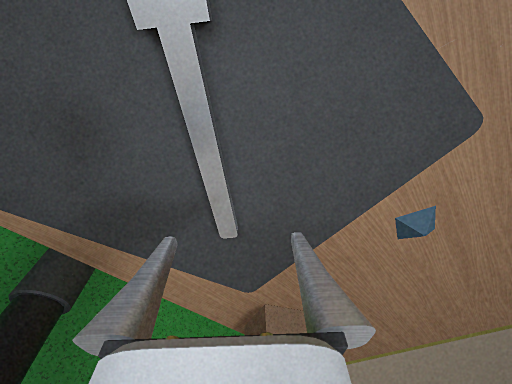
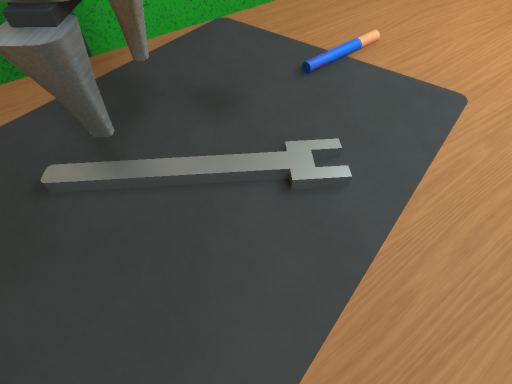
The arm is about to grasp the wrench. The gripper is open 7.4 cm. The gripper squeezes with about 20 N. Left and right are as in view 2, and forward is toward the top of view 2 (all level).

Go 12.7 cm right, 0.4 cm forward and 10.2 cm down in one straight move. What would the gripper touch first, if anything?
The wrench
